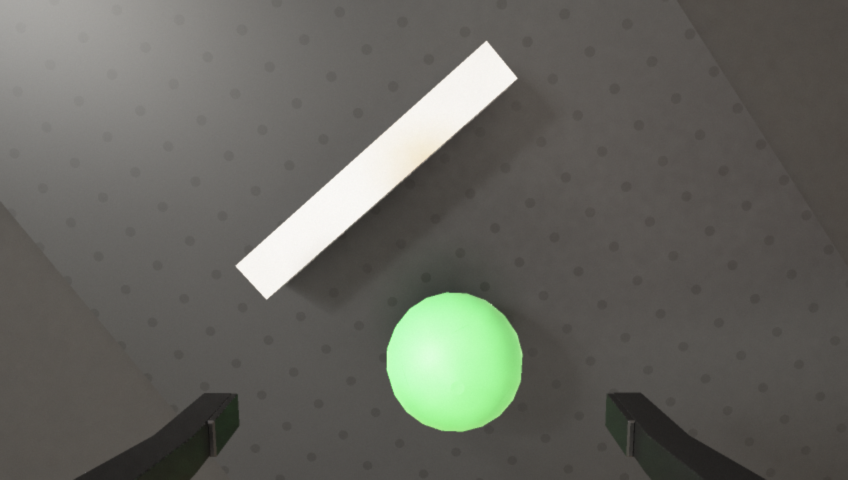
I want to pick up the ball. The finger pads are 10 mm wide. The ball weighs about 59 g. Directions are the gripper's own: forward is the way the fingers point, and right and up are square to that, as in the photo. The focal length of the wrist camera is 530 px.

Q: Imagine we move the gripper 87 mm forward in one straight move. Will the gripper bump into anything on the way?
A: No

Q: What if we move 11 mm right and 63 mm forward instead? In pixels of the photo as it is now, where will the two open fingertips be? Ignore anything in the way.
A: [319, 341] and [582, 341]

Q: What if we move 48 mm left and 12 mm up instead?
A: [74, 370] and [441, 369]

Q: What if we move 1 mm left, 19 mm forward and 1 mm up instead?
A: [255, 381] and [582, 381]

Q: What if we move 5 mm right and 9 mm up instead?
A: [255, 379] and [624, 379]

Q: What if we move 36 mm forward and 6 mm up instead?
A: [273, 348] and [573, 348]

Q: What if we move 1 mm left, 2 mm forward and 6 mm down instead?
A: [238, 424] and [597, 424]

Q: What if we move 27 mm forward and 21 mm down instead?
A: [269, 430] and [578, 430]
